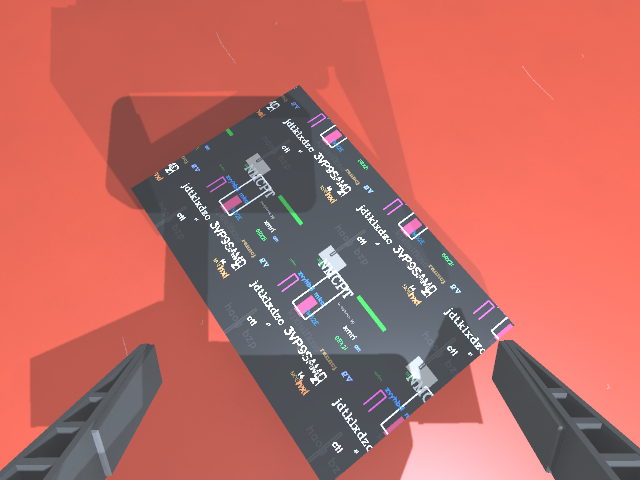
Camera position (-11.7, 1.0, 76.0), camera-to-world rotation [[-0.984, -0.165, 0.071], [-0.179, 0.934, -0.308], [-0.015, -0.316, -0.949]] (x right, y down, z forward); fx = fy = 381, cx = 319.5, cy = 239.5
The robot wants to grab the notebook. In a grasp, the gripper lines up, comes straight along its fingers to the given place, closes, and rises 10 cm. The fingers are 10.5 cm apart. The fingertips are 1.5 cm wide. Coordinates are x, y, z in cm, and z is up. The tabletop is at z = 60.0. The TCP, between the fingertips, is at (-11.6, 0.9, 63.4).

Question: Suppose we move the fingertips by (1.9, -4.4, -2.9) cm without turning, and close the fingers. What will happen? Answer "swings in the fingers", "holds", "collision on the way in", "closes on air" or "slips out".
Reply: collision on the way in

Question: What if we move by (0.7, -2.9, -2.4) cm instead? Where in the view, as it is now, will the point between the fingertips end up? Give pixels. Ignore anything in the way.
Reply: (321, 283)

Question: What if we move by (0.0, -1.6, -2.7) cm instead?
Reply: (332, 321)

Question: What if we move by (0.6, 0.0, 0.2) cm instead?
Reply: (305, 357)

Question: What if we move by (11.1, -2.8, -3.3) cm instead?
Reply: (87, 249)

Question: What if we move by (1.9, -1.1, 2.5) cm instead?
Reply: (263, 305)

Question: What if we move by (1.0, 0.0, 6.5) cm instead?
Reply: (261, 343)
